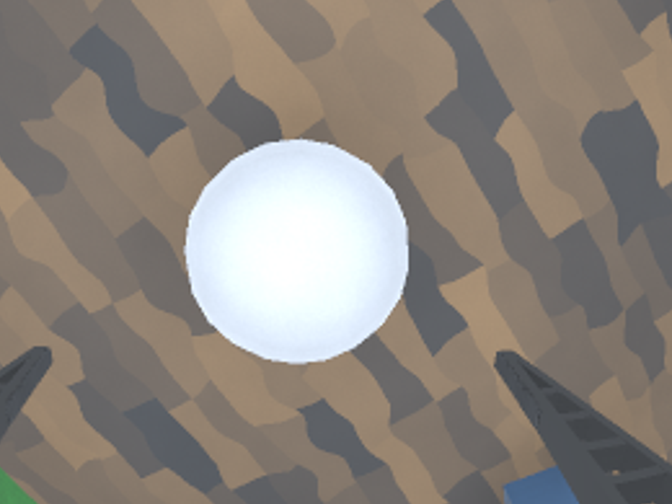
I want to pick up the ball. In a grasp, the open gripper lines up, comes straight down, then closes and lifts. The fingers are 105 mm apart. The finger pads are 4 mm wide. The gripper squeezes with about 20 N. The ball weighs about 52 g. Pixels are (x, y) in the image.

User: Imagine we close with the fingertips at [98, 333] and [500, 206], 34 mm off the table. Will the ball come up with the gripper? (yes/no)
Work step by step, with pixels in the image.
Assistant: Way in: clear.
The fingers overlap it by 21 mm from their tips.
Width at the pads: 52 mm
Once gripped, the pads press on it about 15° from head-on.
Weight: about 52 g
Center of mass: [297, 251], 3 mm horizontally from the middle of where it's gripped
The pads can hold that.
Answer: yes
